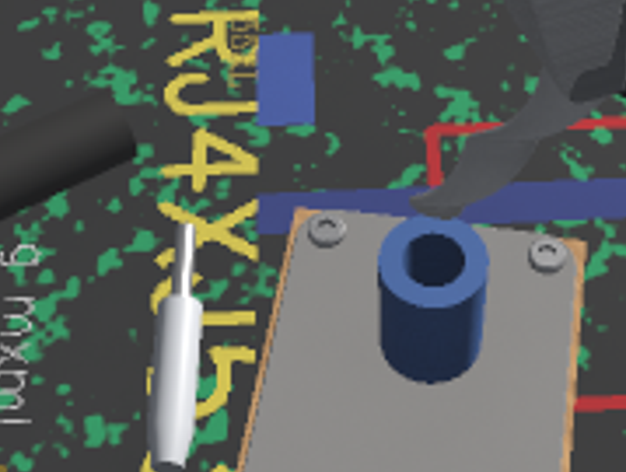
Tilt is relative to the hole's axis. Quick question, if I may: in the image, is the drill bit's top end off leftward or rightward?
It is off 25° rightward.

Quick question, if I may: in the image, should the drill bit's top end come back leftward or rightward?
It should come back 25° leftward.

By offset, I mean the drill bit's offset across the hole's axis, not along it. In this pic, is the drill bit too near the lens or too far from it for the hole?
Too near

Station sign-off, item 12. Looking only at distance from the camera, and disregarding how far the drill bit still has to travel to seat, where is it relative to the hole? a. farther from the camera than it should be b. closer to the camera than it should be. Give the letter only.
b

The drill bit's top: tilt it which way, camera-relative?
Away from the camera.

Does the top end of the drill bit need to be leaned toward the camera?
No
